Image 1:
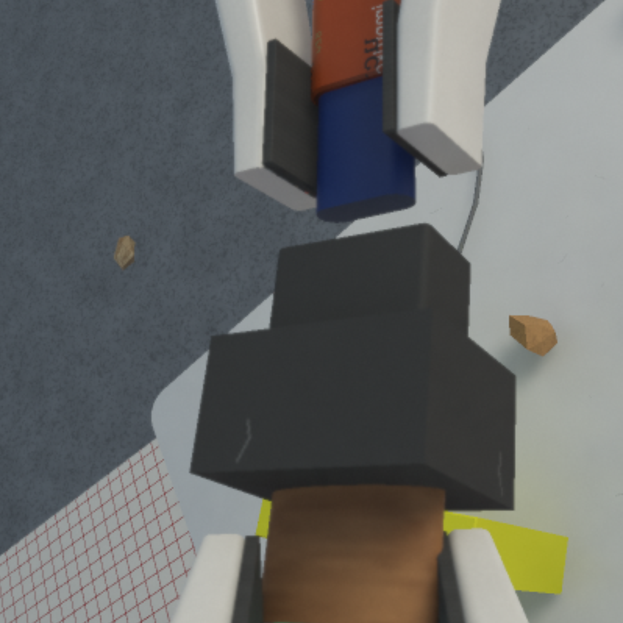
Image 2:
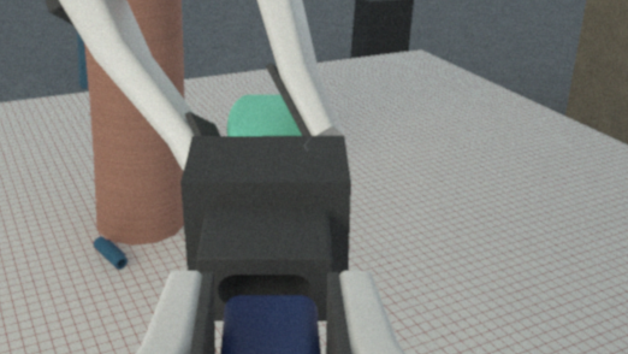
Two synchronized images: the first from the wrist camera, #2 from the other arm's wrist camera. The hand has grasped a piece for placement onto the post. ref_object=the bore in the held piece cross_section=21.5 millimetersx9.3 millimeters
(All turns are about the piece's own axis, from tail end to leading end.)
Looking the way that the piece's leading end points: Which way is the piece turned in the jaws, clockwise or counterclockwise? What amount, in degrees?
Counterclockwise, 30°

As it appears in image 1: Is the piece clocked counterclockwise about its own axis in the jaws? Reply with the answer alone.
Yes

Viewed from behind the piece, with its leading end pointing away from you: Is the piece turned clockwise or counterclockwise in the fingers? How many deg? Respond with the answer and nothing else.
Counterclockwise, 30°

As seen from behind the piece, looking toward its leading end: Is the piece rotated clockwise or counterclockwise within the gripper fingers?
Counterclockwise
